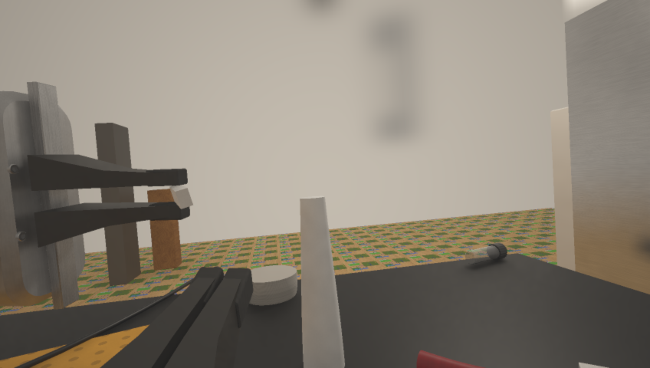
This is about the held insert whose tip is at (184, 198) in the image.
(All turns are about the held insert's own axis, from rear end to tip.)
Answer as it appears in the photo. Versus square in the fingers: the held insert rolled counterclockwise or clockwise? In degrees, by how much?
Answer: 13.6° counterclockwise
